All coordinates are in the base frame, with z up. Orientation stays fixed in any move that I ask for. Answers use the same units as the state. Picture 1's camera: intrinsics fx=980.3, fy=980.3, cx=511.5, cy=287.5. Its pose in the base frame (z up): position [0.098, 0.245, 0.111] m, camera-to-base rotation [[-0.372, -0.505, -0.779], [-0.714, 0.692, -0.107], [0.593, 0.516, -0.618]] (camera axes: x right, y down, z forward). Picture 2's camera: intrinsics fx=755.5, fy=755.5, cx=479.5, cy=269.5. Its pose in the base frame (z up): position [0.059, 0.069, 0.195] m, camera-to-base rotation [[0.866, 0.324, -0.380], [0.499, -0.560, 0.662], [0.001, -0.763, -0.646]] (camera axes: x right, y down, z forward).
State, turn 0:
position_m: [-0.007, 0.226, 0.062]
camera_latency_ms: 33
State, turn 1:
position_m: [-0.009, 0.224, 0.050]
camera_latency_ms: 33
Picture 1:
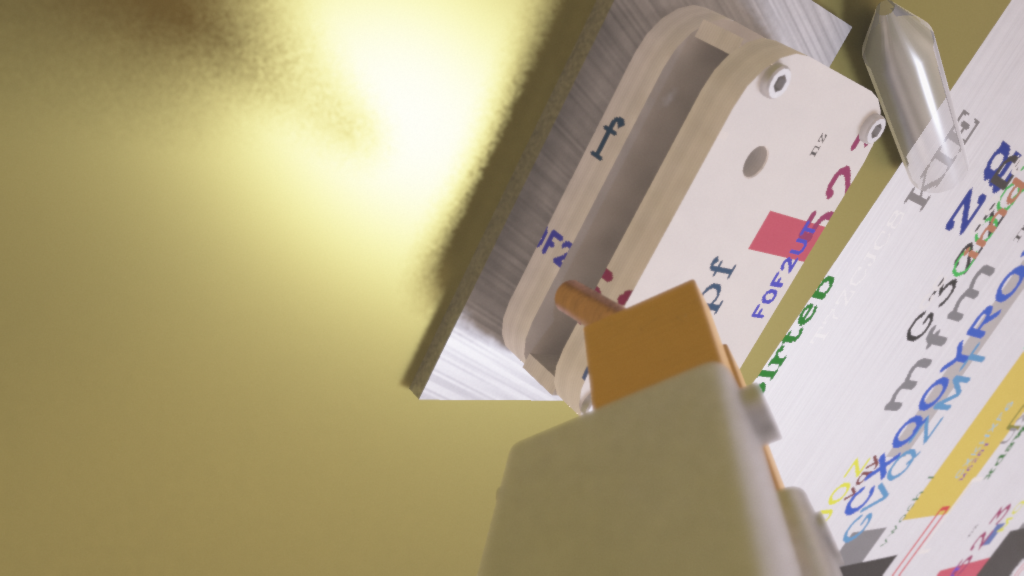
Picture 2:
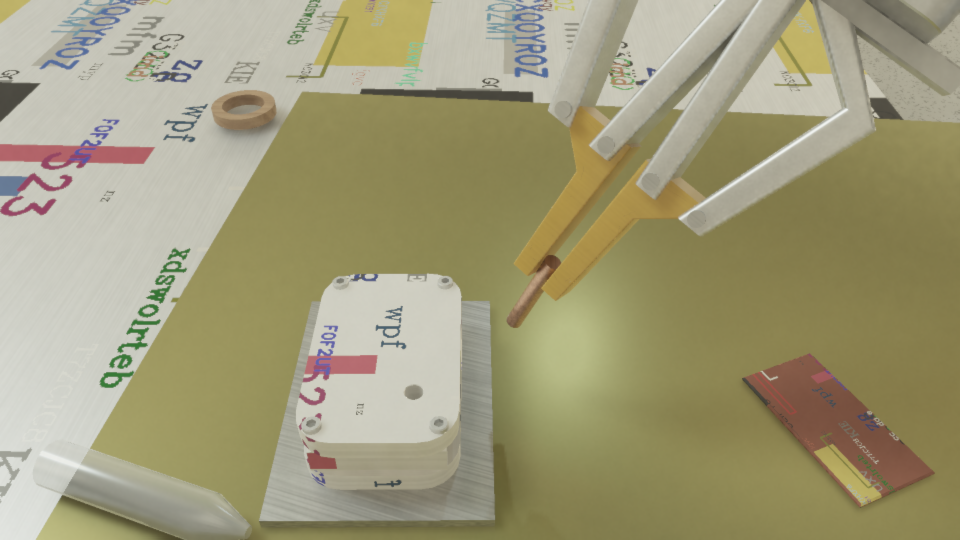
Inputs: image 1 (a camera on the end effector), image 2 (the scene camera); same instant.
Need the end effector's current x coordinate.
-0.009 m
